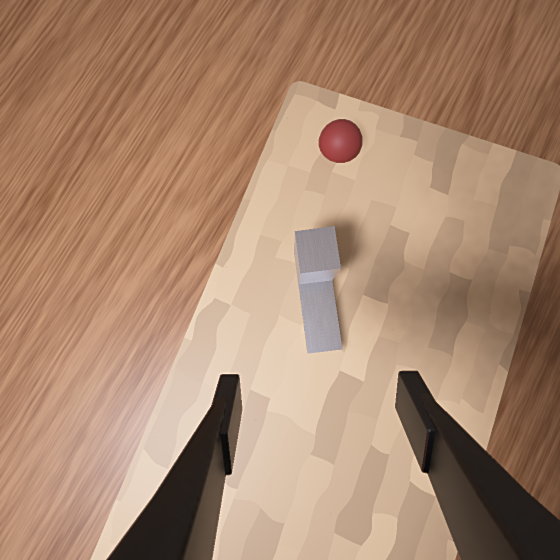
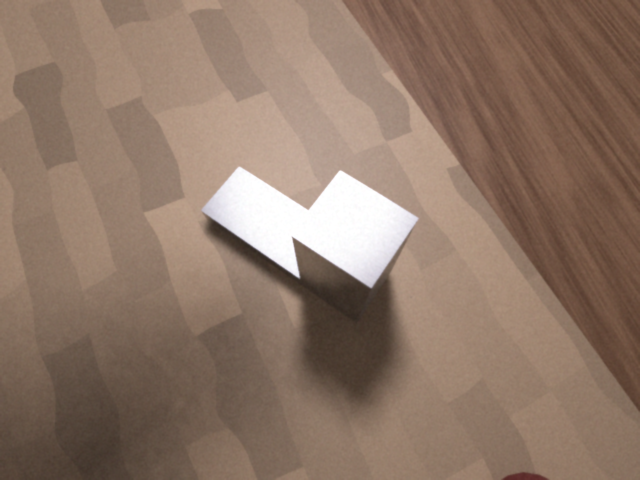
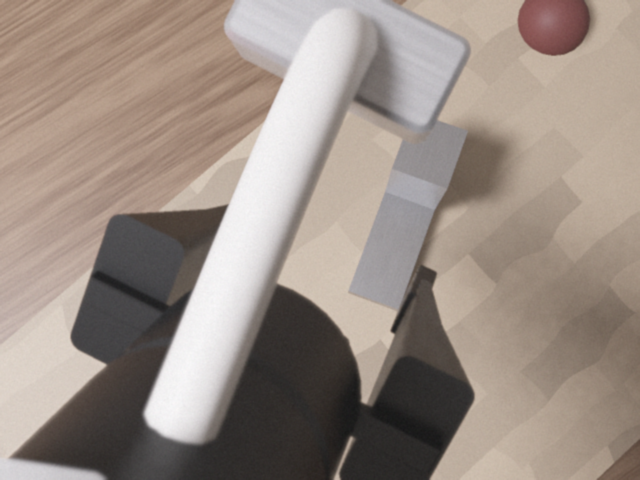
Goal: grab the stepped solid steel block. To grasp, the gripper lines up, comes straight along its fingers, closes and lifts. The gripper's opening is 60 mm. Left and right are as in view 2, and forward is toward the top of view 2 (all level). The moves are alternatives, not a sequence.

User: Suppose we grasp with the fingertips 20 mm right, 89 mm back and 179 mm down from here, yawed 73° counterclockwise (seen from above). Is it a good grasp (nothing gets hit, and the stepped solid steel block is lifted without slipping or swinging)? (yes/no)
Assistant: no

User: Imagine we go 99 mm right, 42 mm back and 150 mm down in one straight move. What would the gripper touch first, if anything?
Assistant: The stepped solid steel block

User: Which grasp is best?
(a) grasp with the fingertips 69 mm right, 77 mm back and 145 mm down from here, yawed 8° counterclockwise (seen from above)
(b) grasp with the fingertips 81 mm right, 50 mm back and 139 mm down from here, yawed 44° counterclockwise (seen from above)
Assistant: (a)

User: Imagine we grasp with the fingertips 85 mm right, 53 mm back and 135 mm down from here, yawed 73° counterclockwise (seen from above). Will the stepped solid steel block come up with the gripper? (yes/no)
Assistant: no

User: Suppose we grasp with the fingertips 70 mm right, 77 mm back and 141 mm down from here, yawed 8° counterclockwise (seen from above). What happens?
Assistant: It's held firmly, and lifts cleanly.

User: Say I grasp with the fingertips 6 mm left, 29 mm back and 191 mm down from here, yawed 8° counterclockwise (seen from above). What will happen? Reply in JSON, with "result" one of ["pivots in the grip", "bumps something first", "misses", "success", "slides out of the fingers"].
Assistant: {"result": "pivots in the grip"}

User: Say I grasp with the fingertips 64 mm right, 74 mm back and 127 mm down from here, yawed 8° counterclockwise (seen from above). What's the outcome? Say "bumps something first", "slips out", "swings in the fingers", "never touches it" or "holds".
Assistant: holds

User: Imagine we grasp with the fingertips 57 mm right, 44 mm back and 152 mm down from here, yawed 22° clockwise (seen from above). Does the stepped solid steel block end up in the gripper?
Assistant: No

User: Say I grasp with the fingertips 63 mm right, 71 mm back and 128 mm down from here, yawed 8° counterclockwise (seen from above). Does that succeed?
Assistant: Yes

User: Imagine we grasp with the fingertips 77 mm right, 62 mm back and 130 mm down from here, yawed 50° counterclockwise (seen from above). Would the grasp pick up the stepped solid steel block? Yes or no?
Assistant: No

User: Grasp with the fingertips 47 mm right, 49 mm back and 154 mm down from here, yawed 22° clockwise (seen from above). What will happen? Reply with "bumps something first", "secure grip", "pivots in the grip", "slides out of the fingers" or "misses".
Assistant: slides out of the fingers
